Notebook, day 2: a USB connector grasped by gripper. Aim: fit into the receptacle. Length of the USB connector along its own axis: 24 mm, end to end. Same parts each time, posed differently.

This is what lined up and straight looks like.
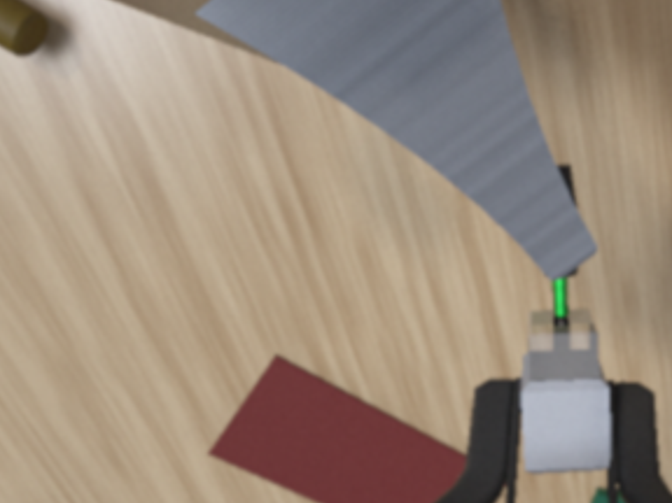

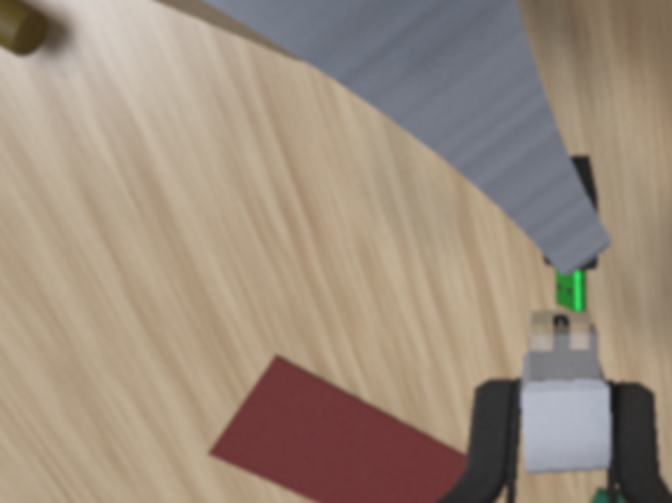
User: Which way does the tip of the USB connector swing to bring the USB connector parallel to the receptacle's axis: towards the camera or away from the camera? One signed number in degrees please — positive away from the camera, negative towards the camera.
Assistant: 0
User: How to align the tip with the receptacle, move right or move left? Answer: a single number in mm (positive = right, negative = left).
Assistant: -2
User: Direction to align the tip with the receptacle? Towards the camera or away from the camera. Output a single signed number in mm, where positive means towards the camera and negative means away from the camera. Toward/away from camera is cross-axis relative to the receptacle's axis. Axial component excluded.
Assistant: -3
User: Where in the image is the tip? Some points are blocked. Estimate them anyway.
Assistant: (571, 307)
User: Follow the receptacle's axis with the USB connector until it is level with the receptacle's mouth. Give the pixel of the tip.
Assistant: (571, 324)

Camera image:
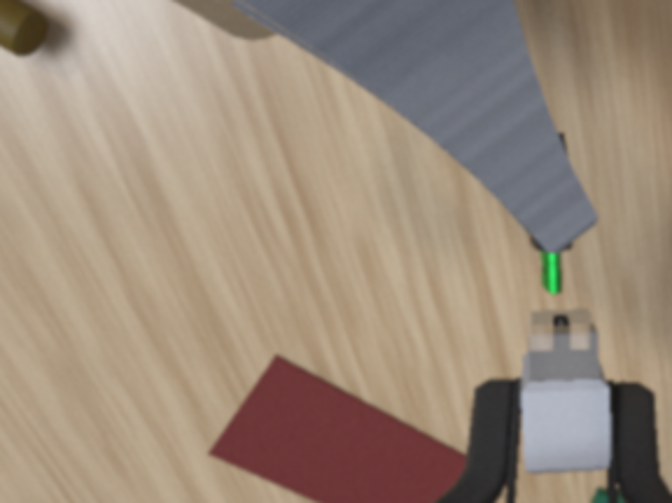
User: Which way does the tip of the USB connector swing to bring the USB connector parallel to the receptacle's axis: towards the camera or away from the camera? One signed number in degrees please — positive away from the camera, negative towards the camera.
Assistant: 0
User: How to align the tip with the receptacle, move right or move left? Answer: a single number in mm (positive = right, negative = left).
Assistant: 1
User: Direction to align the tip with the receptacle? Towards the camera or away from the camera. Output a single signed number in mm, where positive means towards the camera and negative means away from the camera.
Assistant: -4
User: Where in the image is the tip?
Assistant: (551, 289)
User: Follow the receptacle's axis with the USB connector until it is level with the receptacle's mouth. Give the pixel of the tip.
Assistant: (552, 326)

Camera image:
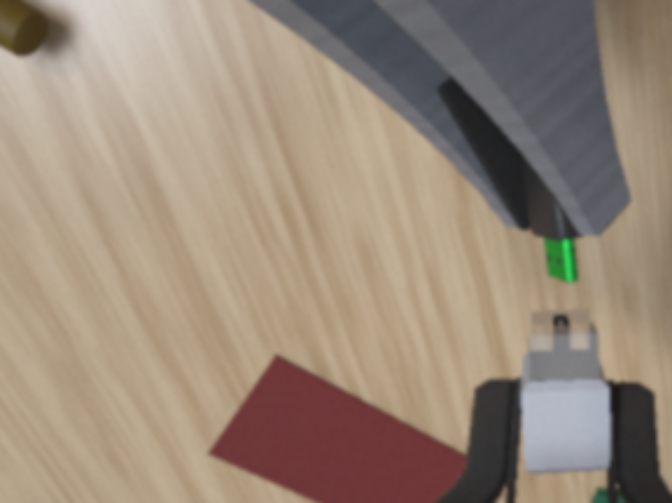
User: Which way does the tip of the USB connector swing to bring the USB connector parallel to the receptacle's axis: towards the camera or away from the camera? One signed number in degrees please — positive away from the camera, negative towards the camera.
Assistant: -3
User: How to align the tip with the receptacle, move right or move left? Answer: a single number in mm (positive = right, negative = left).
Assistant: -1
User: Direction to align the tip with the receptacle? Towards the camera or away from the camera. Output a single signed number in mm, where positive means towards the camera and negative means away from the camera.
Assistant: -6
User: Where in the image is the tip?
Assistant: (563, 278)
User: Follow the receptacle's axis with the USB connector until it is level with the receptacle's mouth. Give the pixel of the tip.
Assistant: (564, 328)

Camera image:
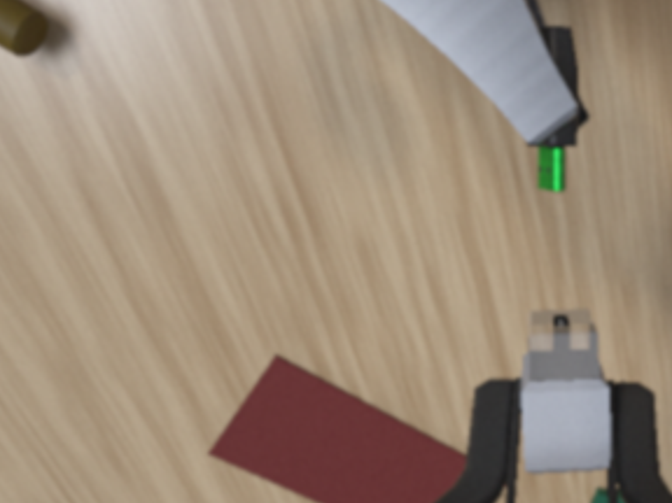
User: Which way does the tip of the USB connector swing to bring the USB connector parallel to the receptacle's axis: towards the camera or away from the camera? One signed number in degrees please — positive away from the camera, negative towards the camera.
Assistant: -2
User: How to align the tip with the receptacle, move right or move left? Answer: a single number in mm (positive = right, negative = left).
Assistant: 1
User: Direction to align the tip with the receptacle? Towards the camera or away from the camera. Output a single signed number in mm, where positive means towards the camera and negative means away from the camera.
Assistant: 3
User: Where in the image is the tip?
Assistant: (551, 190)
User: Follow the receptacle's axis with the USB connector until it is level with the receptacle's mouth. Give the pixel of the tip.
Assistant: (555, 316)

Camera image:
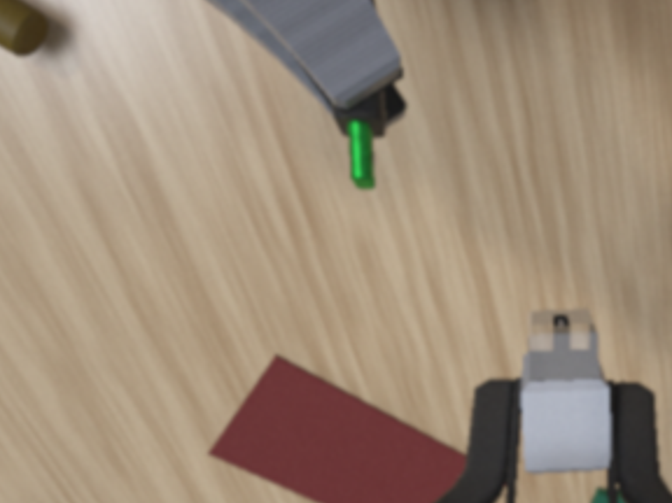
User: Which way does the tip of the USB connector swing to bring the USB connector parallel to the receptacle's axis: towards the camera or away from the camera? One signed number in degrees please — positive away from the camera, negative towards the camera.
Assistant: 11
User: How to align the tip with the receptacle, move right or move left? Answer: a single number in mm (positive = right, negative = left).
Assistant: 27
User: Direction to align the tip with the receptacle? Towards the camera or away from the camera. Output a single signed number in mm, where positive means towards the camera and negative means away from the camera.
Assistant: -21
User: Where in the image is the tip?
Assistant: (363, 185)
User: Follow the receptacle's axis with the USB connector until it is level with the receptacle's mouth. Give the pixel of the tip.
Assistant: (383, 368)

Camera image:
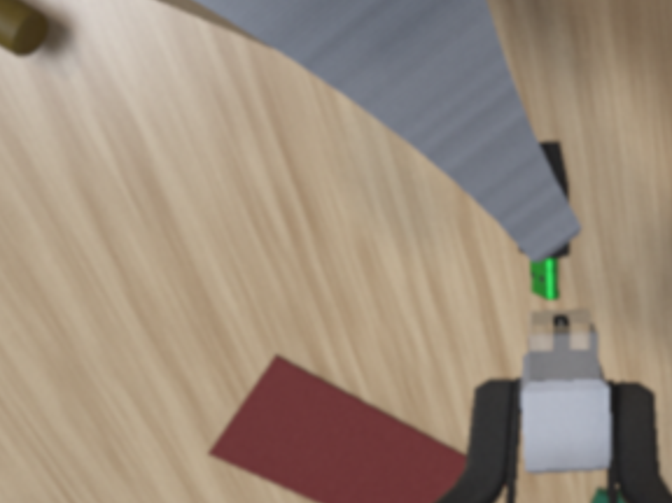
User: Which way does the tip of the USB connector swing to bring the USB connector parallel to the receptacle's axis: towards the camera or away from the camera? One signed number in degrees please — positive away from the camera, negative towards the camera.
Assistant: 0
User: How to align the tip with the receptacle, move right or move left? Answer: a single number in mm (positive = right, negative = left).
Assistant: 3
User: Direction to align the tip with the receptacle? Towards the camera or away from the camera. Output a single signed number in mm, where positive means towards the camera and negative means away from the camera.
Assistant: -3
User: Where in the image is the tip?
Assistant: (544, 296)
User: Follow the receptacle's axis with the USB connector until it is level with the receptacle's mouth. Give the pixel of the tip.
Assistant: (545, 325)
